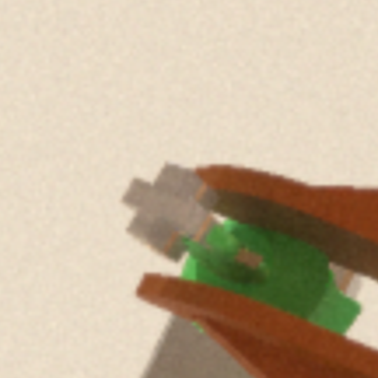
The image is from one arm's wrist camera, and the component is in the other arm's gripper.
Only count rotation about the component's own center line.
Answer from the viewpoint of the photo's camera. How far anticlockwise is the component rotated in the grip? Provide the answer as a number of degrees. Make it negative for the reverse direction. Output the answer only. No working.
-7

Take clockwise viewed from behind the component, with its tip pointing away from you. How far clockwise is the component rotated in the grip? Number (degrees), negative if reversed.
-7

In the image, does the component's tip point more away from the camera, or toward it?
toward

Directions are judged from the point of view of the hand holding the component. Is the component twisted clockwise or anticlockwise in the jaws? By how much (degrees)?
anticlockwise, 7°
